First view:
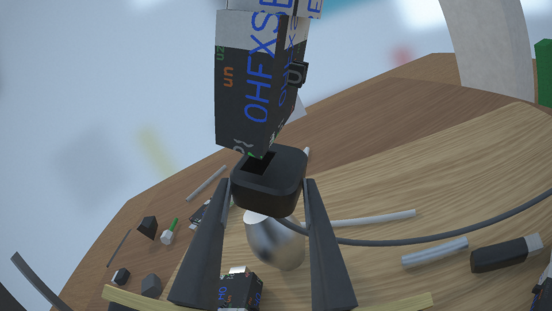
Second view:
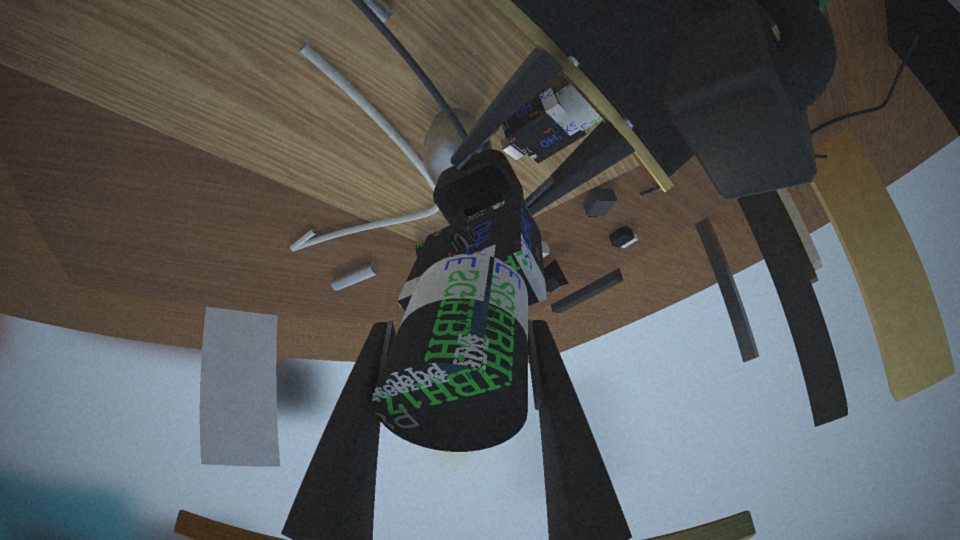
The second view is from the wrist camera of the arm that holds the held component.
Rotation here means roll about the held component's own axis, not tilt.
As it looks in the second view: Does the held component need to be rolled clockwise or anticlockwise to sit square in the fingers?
Clockwise
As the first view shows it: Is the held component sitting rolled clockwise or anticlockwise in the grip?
Anticlockwise
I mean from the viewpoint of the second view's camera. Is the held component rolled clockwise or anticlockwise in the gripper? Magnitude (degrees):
Anticlockwise, 28 degrees
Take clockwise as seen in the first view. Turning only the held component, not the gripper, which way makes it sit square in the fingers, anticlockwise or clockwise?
Clockwise
